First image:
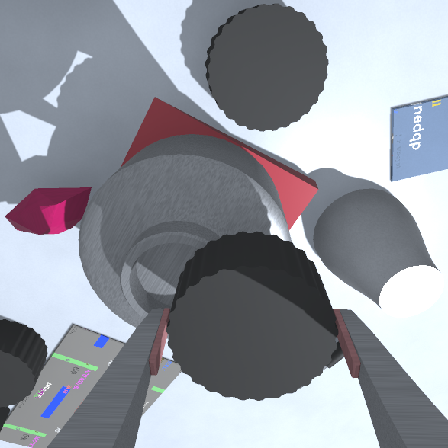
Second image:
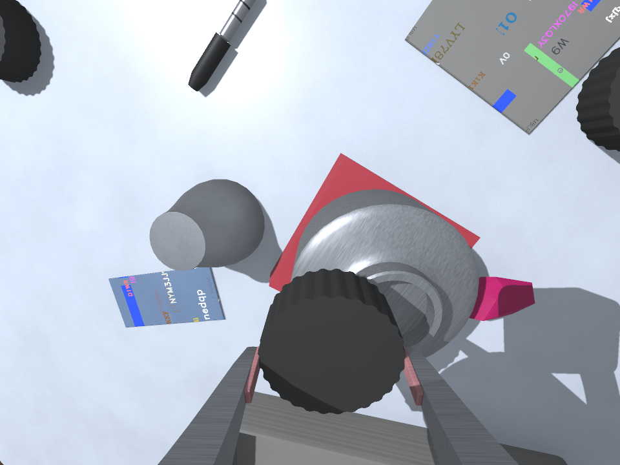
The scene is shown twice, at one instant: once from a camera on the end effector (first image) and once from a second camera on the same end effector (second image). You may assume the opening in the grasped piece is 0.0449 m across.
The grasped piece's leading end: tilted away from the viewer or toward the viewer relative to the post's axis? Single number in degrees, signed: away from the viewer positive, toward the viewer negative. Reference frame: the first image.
0.0
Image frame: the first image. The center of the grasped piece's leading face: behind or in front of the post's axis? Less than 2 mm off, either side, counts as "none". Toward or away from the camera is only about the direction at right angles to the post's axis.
in front
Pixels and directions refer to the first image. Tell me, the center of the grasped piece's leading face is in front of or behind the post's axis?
in front
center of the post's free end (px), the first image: (177, 285)
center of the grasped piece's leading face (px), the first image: (249, 295)
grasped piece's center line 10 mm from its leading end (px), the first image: (250, 315)
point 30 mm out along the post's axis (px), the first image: (158, 352)
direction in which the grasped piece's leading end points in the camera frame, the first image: [0.03, -0.32, 0.95]
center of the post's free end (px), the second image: (391, 317)
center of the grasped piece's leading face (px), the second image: (329, 324)
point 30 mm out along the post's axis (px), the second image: (414, 374)
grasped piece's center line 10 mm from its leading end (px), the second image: (330, 341)
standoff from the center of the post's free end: 0.50 cm
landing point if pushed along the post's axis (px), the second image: (329, 317)
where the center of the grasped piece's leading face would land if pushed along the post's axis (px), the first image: (249, 286)
